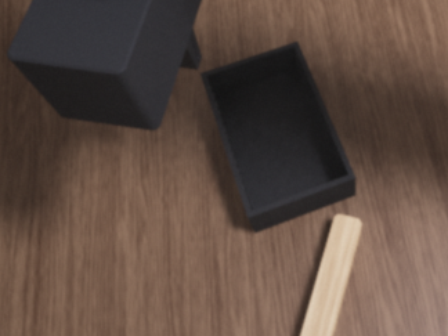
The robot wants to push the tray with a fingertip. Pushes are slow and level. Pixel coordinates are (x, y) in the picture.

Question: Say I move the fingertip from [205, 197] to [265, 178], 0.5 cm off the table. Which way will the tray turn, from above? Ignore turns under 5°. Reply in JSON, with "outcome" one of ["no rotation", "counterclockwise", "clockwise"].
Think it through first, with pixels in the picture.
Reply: In the picture, it goes mostly right.
The center of mass is at [277, 136]. Projected to the push's height, it's at [279, 141].
The push's line passes below the center of mass.
Pushing right, below the center of mass, turns it counterclockwise.
Answer: {"outcome": "counterclockwise"}
